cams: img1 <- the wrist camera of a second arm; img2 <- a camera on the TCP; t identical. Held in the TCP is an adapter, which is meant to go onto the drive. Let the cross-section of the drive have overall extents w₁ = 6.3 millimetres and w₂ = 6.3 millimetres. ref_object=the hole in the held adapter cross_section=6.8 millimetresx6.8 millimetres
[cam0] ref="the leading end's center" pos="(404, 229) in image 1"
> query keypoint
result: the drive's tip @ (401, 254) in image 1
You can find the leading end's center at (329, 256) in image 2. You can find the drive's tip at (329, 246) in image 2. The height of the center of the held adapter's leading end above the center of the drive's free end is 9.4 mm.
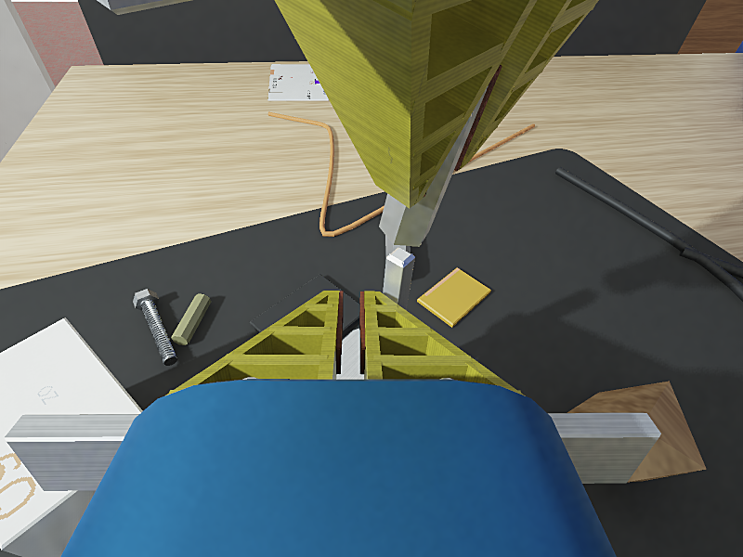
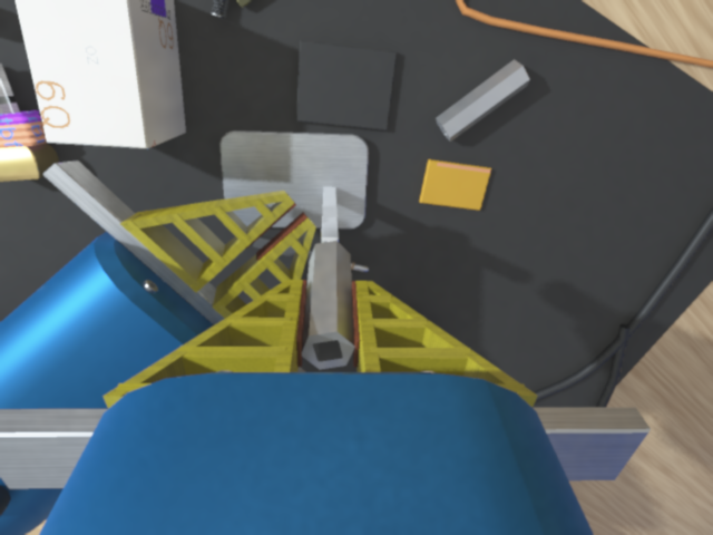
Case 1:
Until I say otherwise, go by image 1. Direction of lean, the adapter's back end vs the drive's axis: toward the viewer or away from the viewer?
toward
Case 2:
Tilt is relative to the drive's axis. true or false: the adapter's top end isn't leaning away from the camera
true
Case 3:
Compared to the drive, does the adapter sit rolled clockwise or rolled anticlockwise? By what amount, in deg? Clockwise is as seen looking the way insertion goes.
anticlockwise, 13°
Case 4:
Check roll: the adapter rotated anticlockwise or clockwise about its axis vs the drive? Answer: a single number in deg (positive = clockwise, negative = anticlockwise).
-13
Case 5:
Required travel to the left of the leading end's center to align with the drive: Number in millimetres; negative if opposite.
-0.1
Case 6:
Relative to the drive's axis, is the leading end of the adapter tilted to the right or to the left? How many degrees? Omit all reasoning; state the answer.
left, 8°
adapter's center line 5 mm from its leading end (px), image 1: (408, 216)
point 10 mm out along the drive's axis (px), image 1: (404, 228)
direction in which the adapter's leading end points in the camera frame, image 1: [-0.18, 0.59, 0.79]
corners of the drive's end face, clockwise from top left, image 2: (322, 240), (337, 240), (336, 253), (322, 253)
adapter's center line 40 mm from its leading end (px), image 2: (328, 339)
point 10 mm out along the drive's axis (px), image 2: (329, 257)
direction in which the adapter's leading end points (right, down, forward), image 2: [-0.04, -0.56, 0.83]
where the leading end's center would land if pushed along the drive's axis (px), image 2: (329, 246)
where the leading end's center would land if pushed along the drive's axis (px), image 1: (400, 254)
